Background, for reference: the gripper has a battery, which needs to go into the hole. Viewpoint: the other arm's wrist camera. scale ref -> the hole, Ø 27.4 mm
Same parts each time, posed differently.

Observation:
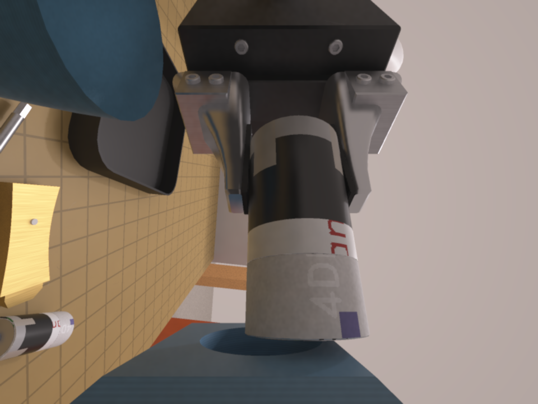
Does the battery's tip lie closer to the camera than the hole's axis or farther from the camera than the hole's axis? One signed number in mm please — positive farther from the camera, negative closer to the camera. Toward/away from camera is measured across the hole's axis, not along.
-3

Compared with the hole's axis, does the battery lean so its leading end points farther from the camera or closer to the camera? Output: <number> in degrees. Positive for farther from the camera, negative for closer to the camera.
-6.3

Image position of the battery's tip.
[305, 334]

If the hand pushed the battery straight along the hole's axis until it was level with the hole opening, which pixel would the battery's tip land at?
[305, 342]

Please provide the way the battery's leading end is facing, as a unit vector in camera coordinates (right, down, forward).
[0.00, 0.91, -0.42]

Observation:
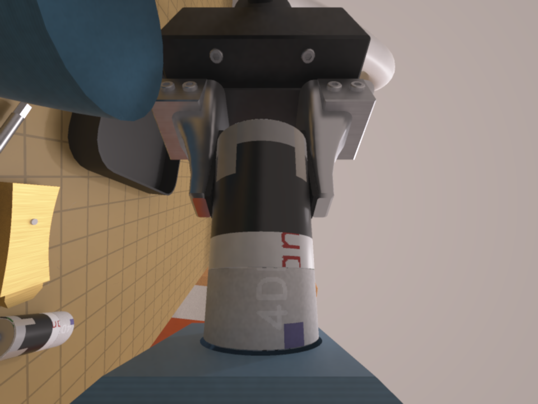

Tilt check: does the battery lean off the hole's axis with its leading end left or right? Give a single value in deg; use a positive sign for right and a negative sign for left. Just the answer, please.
0.0

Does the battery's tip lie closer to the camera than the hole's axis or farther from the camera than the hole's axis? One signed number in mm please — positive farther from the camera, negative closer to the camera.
0

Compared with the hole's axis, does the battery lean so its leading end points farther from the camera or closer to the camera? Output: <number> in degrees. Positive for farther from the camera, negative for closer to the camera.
0.0

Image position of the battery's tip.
[261, 336]

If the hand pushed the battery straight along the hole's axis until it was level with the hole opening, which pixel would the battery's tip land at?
[261, 337]

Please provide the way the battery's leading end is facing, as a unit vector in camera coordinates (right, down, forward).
[0.00, 0.95, -0.32]

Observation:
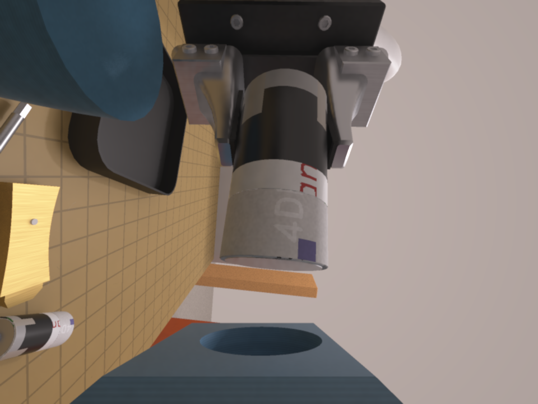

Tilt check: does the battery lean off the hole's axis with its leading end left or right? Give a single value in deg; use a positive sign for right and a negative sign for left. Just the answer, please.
-5.0

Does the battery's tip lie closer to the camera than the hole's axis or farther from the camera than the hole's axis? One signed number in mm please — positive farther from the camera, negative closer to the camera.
-2

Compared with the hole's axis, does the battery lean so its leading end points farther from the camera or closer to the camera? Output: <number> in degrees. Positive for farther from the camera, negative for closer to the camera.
-2.4

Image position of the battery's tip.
[272, 265]

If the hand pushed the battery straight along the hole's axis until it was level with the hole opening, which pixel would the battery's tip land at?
[273, 339]

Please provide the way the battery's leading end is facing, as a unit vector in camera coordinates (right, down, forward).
[-0.09, 0.93, -0.35]

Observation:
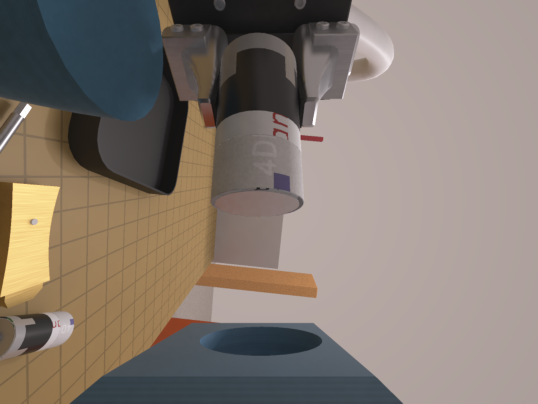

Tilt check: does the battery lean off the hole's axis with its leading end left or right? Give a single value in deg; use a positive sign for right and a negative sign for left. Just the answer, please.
0.0

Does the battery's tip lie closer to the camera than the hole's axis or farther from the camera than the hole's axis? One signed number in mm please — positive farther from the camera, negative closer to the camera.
+2

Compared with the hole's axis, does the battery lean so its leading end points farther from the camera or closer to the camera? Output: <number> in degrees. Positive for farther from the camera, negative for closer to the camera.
0.0

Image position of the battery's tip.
[257, 205]

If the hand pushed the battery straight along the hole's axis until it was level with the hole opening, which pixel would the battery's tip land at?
[256, 335]

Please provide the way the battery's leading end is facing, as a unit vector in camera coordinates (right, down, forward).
[0.00, 0.95, -0.32]

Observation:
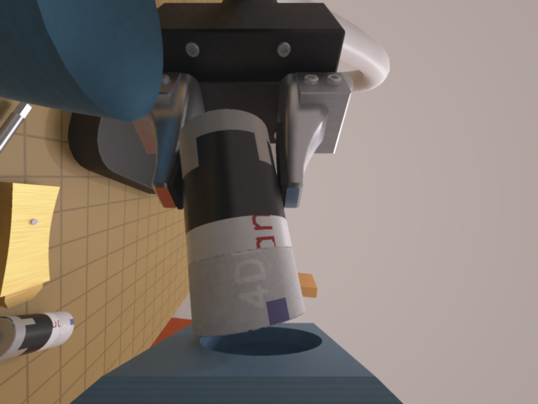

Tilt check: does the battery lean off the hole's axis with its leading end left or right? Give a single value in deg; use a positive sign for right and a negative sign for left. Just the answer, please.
+10.0

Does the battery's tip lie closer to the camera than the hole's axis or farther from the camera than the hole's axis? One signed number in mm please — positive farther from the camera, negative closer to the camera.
0

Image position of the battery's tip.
[250, 321]

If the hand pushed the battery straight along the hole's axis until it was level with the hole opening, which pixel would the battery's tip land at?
[250, 338]

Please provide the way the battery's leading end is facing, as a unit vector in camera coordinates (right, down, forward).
[0.17, 0.93, -0.31]

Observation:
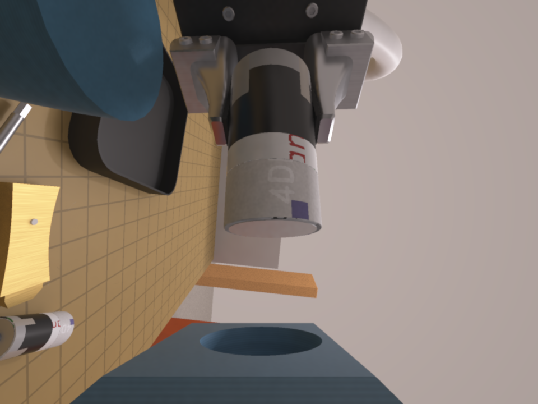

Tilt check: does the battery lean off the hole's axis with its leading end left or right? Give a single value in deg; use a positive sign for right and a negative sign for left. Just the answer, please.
0.0

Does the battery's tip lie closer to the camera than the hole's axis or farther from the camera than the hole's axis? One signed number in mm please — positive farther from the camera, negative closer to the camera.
+1

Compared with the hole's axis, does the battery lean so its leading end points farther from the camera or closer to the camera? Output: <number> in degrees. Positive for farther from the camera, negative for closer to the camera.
0.0

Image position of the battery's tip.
[272, 230]

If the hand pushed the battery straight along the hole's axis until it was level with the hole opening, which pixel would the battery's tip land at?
[273, 336]

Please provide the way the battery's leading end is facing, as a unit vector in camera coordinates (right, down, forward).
[0.00, 0.95, -0.32]
